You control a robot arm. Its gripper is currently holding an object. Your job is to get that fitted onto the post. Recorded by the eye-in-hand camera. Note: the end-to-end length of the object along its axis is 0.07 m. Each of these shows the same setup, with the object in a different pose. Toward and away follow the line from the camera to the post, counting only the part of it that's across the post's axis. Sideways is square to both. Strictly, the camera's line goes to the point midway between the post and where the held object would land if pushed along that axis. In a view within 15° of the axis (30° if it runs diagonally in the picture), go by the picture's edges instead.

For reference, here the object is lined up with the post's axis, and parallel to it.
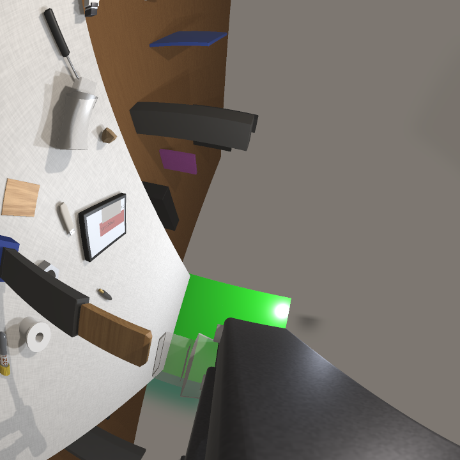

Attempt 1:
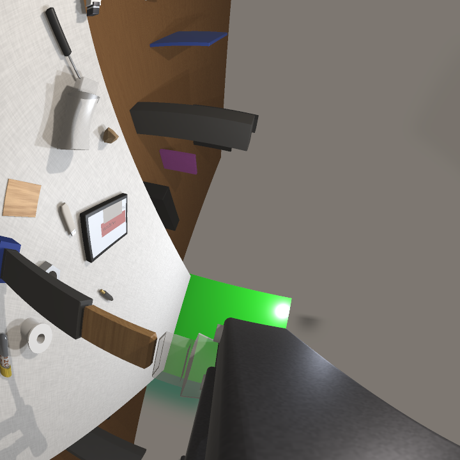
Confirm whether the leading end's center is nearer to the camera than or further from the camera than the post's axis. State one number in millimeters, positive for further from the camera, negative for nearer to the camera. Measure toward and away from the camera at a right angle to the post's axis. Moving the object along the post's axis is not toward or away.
0.0
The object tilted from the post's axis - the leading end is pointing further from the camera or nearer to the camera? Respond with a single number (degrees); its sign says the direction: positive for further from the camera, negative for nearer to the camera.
0
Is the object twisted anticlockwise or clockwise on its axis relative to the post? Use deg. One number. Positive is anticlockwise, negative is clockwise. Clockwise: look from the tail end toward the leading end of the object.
0
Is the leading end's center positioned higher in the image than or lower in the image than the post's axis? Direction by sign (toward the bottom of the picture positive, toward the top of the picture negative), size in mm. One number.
0.0
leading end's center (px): (158, 354)
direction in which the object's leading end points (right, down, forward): [-0.97, -0.25, 0.04]

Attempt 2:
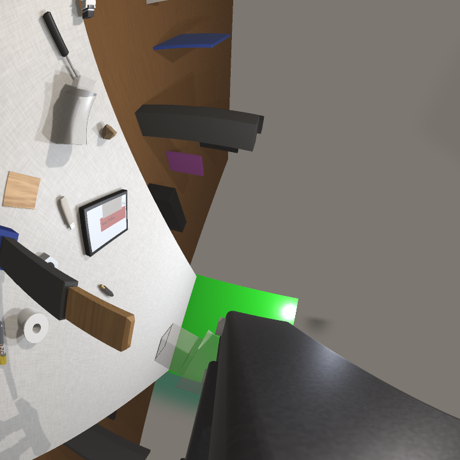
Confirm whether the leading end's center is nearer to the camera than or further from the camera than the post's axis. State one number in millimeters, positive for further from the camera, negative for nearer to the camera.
5.8
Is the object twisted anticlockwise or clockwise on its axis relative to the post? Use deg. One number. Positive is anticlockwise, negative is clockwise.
29
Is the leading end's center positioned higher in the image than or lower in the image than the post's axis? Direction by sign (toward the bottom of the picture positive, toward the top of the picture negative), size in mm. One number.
-2.8
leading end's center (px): (163, 342)
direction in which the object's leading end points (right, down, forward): [-0.89, -0.44, 0.13]

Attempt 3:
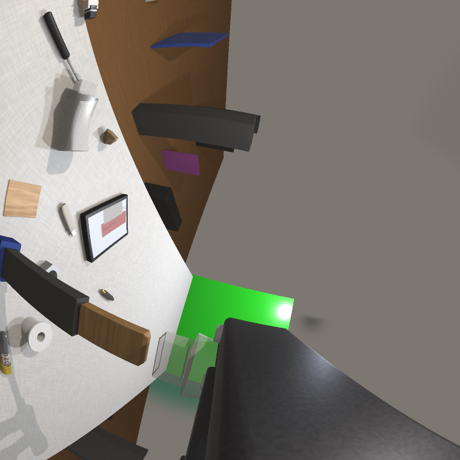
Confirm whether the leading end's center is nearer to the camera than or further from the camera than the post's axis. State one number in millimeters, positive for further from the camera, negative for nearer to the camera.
0.2
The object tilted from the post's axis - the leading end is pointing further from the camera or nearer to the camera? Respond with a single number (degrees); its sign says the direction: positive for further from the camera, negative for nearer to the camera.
0
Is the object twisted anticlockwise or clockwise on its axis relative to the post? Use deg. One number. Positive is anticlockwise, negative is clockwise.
0
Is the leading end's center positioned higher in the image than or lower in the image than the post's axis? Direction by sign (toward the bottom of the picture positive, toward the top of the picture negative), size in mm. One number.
-0.3
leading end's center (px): (159, 353)
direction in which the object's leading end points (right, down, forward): [-0.97, -0.24, 0.06]

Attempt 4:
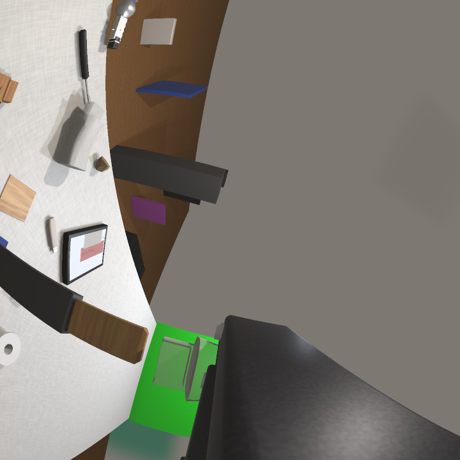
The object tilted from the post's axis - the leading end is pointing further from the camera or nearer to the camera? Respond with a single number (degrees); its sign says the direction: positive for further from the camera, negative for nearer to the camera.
-4
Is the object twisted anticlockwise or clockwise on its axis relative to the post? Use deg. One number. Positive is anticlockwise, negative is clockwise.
-1
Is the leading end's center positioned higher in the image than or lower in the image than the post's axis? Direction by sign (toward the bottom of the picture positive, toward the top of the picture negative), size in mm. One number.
3.6
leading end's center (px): (158, 359)
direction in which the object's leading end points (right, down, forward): [-0.95, -0.28, -0.12]

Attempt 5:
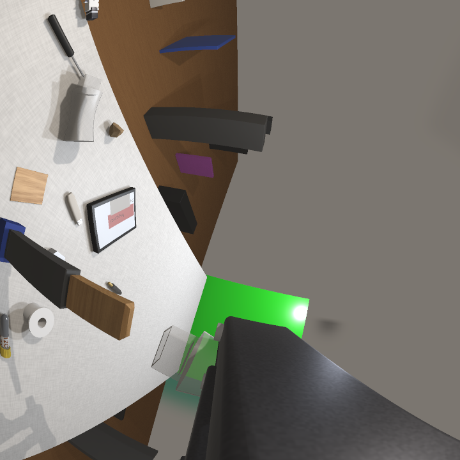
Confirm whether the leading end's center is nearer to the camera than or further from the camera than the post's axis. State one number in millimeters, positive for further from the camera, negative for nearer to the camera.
13.6
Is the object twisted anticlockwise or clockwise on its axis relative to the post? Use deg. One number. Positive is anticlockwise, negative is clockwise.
0
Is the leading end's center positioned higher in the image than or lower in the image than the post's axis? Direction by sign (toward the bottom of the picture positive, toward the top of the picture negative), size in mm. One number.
4.3
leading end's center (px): (161, 346)
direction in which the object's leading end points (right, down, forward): [-0.92, -0.35, 0.15]
